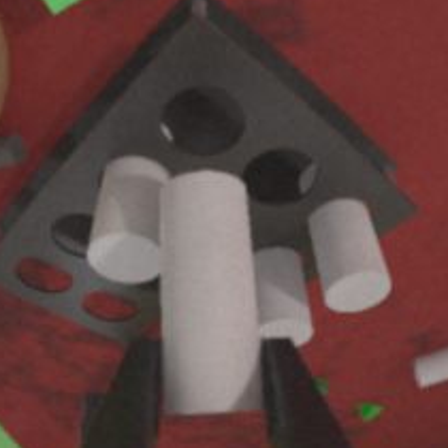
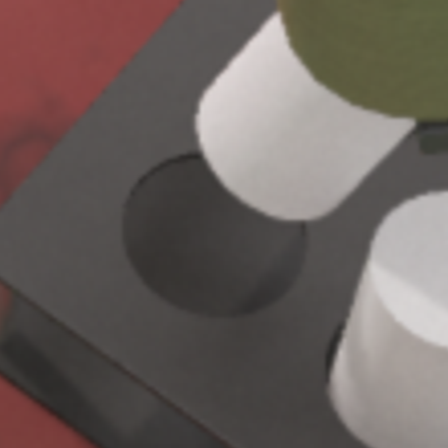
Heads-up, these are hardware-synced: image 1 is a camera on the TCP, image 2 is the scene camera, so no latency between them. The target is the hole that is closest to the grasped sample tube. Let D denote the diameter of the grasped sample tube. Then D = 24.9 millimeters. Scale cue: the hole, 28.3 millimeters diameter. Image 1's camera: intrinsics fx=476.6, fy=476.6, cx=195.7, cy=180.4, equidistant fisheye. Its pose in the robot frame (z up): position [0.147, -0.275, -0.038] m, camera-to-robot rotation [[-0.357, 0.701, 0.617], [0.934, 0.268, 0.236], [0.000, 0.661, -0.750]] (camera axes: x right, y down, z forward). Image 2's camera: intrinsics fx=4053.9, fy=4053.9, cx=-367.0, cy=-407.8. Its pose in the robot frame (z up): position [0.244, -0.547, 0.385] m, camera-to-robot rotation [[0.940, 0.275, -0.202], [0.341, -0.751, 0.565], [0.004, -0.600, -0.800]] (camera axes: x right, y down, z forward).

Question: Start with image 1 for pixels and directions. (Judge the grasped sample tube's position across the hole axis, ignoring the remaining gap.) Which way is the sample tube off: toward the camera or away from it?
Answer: Away from the camera, 5 mm.
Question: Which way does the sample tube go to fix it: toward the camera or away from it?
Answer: Toward the camera, 5 mm.
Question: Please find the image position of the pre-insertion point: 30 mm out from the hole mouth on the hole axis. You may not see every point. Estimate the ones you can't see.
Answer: (204, 183)
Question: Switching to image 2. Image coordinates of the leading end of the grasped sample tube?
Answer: (271, 148)
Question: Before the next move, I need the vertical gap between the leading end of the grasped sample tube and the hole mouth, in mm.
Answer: 27
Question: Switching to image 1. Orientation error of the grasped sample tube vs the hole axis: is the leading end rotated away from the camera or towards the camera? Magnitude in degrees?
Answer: 20.4° towards
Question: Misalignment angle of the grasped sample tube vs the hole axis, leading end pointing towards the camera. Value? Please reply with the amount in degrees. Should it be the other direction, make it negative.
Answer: 20.4
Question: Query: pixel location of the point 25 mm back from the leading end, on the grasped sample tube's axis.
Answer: (207, 271)
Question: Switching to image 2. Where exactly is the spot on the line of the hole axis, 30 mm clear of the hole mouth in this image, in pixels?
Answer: (238, 136)
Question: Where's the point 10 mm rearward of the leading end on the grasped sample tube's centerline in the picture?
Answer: (302, 114)
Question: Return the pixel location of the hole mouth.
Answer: (214, 233)
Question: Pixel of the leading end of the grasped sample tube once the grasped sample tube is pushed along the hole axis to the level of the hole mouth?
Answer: (248, 235)
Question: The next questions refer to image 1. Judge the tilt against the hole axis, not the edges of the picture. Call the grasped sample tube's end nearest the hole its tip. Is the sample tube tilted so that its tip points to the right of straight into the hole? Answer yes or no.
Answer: no
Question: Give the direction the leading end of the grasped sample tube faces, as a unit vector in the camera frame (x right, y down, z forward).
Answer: [-0.04, -0.88, 0.47]
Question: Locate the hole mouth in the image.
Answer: (202, 123)
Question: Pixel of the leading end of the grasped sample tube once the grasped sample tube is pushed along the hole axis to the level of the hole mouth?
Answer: (201, 135)
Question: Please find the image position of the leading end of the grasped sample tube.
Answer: (202, 189)
